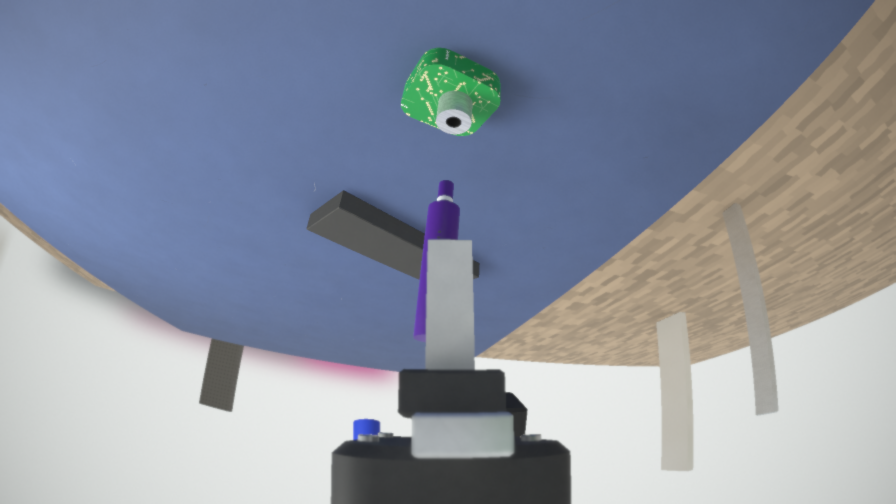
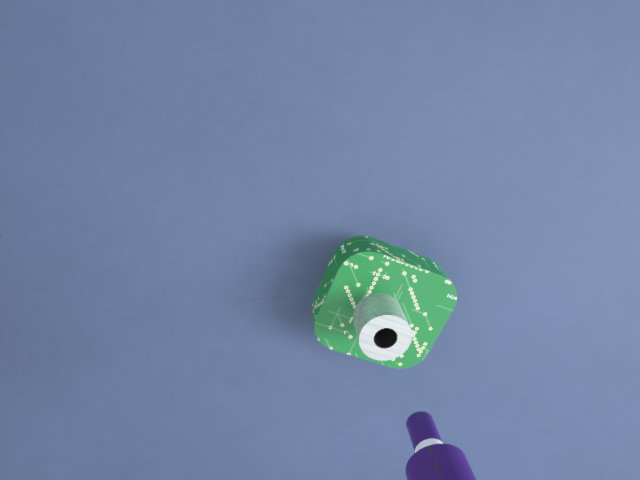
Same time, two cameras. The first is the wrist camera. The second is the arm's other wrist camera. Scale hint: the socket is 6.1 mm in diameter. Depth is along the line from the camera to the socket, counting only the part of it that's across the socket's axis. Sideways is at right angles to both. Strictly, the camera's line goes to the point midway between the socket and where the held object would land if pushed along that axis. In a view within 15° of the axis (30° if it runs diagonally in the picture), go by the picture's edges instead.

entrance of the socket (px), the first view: (453, 122)
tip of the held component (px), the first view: (446, 184)
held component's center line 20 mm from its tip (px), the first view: (441, 233)
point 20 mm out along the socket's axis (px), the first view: (449, 160)
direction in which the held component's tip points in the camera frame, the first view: [0.08, -0.90, 0.44]
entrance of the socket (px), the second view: (385, 338)
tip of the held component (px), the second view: (419, 421)
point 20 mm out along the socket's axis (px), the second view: (404, 391)
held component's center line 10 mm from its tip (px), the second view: (435, 465)
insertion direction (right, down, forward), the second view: [-0.07, -0.37, 0.93]
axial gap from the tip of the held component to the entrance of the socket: 29.8 mm
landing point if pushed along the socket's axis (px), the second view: (386, 334)
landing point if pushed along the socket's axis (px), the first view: (452, 124)
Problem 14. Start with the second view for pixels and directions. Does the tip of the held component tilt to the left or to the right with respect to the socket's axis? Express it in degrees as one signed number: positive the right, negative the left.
0
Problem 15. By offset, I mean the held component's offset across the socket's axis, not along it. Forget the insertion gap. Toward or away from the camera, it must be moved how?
Away from the camera
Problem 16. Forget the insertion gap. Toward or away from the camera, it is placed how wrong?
Too much toward the camera
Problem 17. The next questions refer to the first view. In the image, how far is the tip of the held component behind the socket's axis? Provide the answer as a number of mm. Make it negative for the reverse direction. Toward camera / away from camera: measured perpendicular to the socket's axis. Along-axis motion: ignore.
+1.2
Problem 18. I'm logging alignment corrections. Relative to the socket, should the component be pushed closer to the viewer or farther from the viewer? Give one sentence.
It should be pushed closer to the viewer.
